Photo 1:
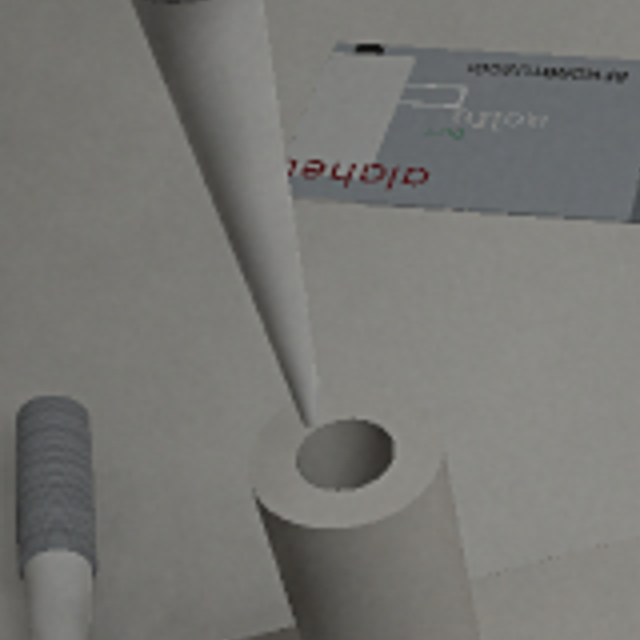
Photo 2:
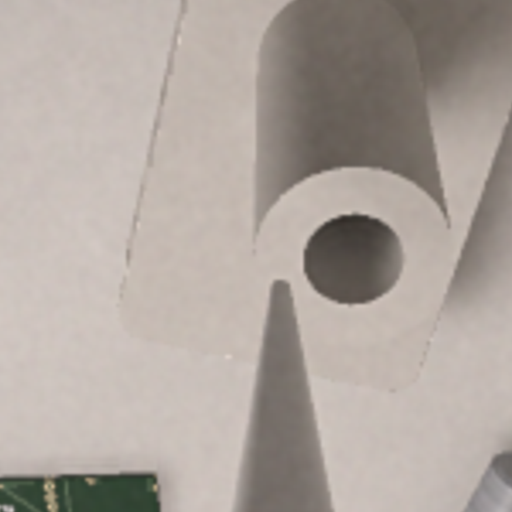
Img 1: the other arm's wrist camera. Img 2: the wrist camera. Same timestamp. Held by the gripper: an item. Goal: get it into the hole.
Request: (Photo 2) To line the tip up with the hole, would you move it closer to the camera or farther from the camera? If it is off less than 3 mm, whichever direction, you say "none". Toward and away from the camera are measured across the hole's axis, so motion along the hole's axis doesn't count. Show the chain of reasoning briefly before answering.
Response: Photo 2: tip at (280, 289), hole at (353, 260)
Photo 1: tip at (312, 420), hole at (345, 454)
Let g be the gap along the axis, d the offset away from photo 2's camera, and s the offset to the right in photo 2
s ≈ -7.9 mm
In photo 2 it looks 2.2 mm out along the axis: 0.47 g + 0.88 d + 0.04 s = 2.2
In photo 1 it looks 4.2 mm out along the axis: 0.7 g + 0.22 d + 0.67 s = 4.2
Solving: g = 15.2 mm, d = -5.3 mm
Answer: Farther
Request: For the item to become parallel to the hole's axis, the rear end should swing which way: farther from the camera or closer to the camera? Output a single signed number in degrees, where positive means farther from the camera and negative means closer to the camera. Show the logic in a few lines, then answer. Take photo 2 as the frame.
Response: If it were straight, the item would be seen about 29° from end-on
It's seen about 29° from end-on
Its rear end leans 29 - 29 = 0°
Answer: 0
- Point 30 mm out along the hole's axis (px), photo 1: (292, 248)
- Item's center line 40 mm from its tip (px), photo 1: (223, 90)
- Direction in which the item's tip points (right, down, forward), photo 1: [0.04, 0.63, 0.78]
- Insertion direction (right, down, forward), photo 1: [0.04, 0.63, 0.78]
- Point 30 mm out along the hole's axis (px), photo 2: (365, 405)
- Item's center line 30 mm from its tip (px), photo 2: (281, 454)
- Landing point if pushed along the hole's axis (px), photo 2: (279, 222)
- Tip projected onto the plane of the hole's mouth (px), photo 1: (338, 516)
